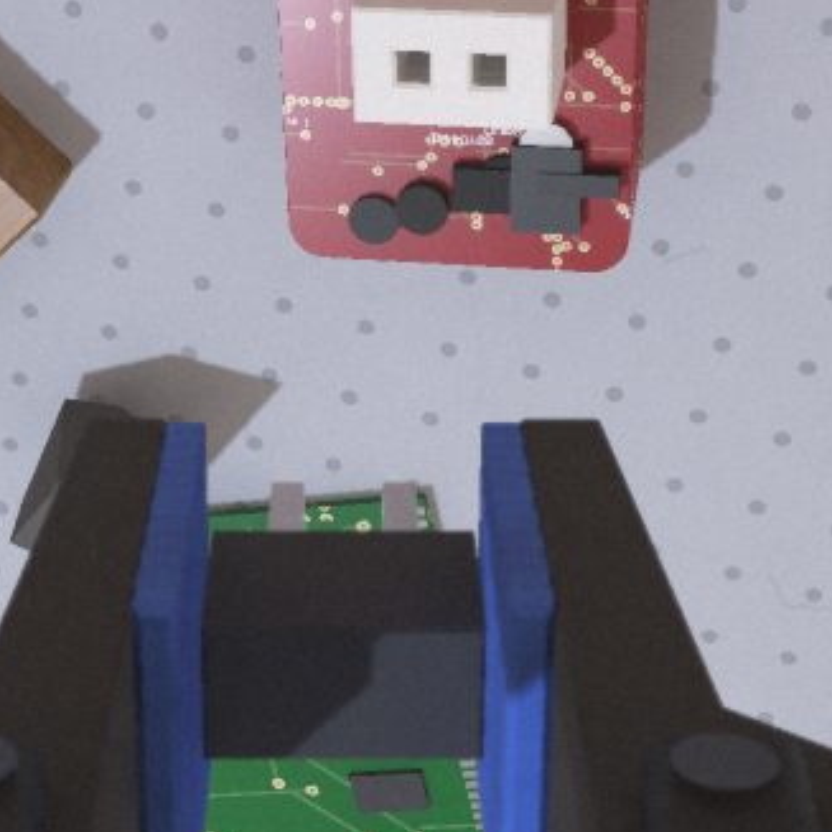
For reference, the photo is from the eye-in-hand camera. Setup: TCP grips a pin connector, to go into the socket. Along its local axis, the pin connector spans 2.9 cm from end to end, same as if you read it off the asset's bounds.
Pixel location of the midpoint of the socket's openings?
(450, 70)

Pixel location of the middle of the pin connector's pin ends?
(343, 497)

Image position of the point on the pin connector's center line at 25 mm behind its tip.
(343, 662)

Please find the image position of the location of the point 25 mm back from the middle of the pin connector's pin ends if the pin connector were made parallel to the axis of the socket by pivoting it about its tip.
(271, 716)

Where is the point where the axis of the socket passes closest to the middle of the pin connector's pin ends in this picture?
(293, 505)

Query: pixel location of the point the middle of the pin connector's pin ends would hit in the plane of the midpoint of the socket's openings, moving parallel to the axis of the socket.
(486, 62)

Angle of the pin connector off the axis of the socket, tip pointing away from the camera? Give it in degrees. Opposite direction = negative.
12

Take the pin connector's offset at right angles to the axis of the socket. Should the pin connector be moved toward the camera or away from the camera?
away from the camera

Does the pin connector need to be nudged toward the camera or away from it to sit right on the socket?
Away from it

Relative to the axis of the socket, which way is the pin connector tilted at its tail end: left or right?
right

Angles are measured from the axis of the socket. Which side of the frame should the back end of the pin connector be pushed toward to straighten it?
Left

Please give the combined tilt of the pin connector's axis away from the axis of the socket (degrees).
14 degrees
